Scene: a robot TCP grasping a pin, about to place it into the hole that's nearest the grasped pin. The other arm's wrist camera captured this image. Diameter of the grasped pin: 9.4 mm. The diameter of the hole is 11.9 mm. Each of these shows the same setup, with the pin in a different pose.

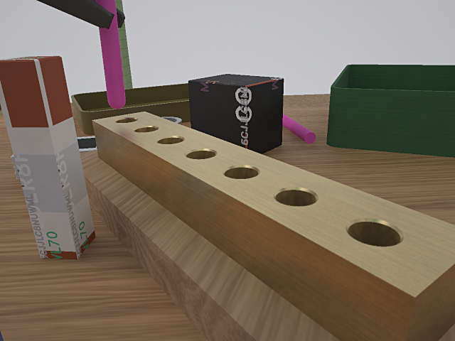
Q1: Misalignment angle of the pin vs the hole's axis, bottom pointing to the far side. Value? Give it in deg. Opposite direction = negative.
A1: 1
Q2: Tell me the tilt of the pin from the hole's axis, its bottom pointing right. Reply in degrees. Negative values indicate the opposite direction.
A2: -1

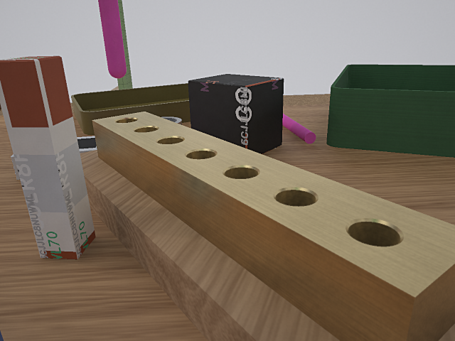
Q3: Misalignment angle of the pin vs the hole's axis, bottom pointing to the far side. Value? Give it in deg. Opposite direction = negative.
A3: 0
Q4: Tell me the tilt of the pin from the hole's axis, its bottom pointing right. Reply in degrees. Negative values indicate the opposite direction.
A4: 0

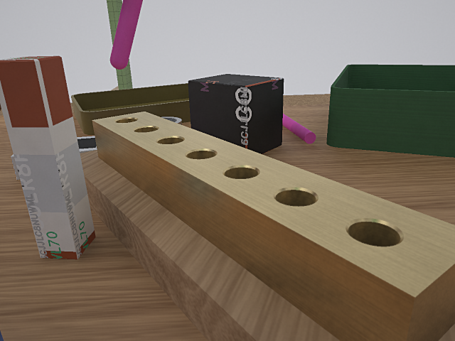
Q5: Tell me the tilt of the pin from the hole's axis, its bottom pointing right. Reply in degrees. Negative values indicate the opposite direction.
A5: -20

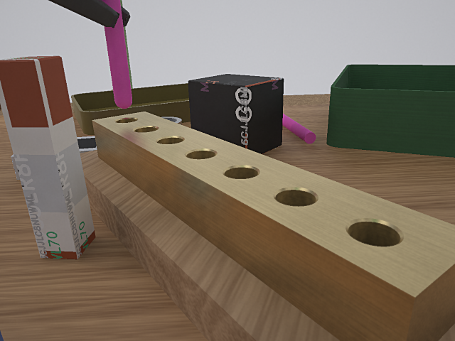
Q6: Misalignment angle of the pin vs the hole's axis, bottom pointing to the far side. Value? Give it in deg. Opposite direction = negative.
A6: 0
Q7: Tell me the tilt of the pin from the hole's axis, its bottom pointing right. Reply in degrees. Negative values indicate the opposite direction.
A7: 0

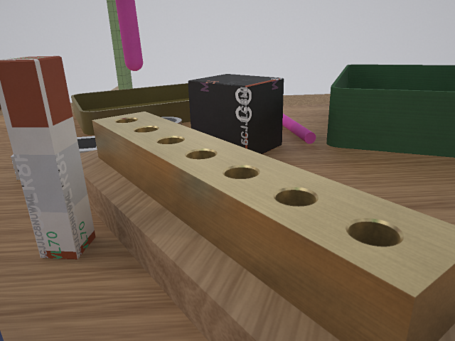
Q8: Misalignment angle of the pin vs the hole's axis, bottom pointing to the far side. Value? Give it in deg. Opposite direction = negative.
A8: 0
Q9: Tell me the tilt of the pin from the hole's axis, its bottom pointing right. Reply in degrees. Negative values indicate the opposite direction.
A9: 1

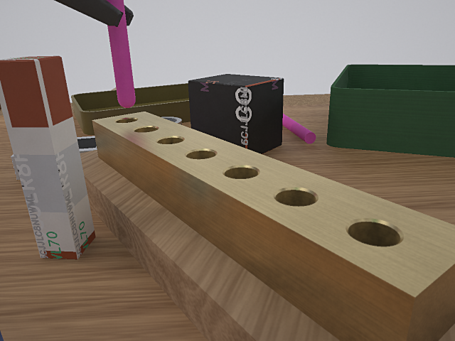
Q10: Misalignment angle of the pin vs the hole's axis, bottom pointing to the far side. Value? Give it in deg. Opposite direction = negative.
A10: 0
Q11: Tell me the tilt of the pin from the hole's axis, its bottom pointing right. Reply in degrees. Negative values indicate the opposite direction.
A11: 0

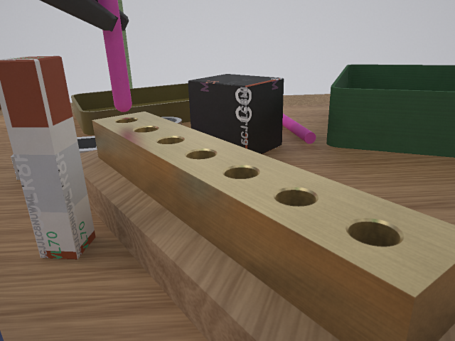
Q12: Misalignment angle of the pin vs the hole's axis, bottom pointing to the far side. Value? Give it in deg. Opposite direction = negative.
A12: 1
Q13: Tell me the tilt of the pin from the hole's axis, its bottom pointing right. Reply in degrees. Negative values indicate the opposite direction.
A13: 1

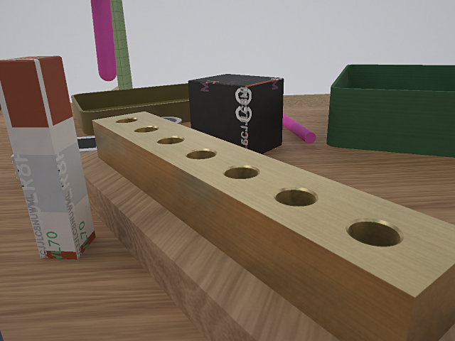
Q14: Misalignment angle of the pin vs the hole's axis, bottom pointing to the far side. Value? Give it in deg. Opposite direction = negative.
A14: 2
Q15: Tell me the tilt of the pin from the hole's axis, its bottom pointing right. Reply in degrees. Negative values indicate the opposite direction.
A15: -3
